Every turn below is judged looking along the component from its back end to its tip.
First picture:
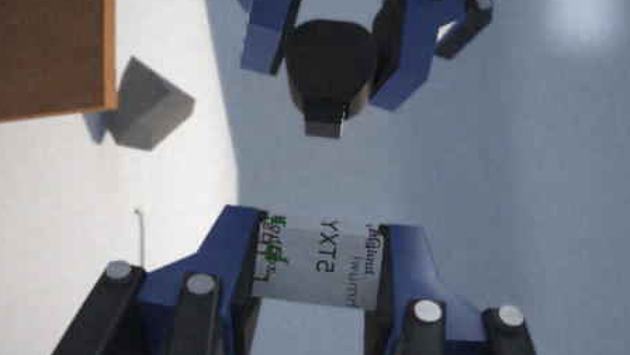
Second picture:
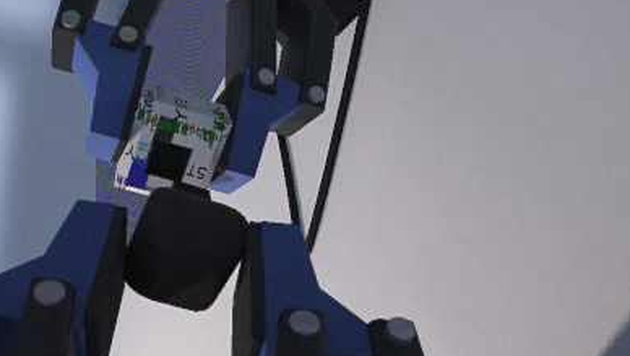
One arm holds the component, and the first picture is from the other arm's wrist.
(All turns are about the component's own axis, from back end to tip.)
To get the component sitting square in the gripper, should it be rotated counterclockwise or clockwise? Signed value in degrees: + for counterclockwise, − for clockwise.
16
